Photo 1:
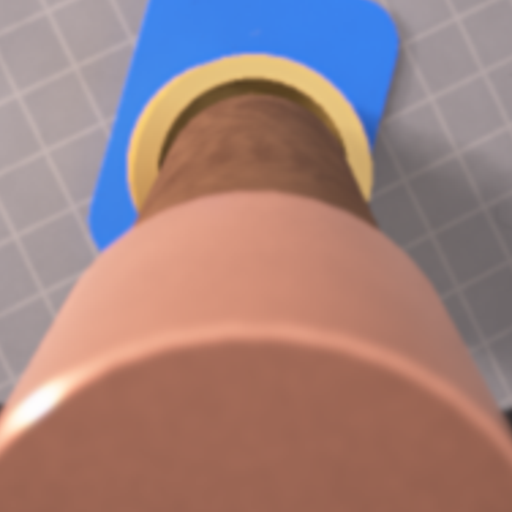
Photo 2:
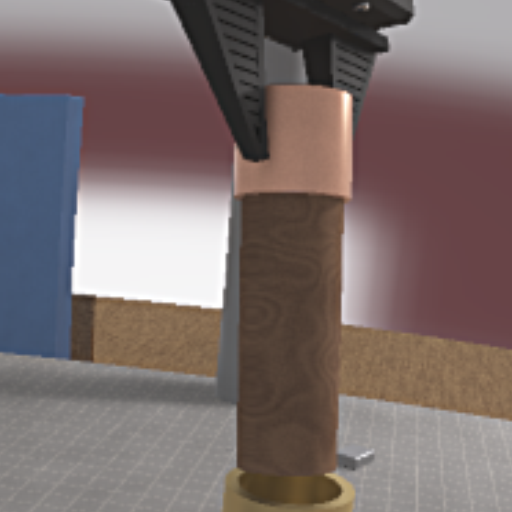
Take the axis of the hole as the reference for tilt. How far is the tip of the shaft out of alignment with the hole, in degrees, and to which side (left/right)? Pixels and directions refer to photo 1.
6 degrees, right
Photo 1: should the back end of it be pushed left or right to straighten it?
right
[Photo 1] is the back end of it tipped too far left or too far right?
left
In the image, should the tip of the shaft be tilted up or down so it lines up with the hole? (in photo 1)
down
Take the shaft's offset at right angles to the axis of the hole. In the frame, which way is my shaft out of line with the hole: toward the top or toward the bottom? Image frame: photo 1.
bottom
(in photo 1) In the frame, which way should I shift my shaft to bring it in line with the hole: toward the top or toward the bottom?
top
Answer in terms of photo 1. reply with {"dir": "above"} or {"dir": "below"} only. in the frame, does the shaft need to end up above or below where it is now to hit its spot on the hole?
{"dir": "above"}
